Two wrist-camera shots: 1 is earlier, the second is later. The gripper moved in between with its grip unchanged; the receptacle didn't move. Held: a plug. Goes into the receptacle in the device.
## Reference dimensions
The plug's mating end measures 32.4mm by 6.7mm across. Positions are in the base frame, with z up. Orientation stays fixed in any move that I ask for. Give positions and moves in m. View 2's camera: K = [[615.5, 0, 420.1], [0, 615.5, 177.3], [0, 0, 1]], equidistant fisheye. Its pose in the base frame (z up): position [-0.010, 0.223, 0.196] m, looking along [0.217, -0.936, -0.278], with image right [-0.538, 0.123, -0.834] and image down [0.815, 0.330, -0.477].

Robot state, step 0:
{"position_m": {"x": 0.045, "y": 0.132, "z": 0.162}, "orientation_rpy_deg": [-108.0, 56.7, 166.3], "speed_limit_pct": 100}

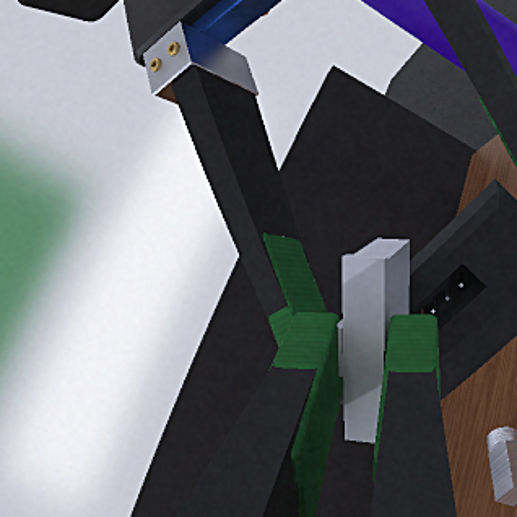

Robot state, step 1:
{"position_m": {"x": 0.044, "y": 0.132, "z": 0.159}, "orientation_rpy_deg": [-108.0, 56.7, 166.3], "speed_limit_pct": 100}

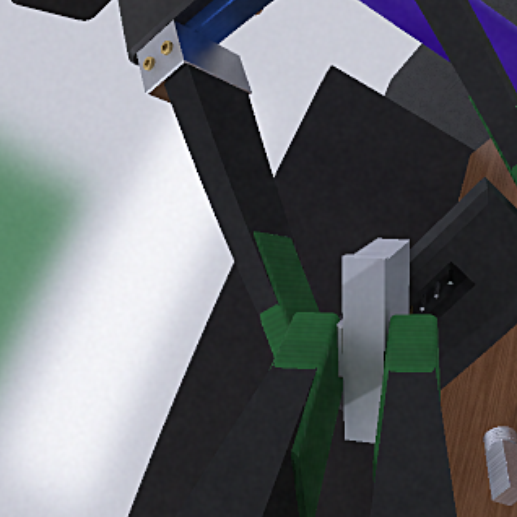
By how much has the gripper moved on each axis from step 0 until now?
{"x": -0.001, "y": 0.000, "z": -0.003}
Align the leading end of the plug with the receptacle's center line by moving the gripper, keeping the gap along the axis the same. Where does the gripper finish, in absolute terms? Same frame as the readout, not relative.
{"x": 0.045, "y": 0.133, "z": 0.155}
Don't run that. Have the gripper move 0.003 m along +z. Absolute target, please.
{"x": 0.044, "y": 0.132, "z": 0.162}
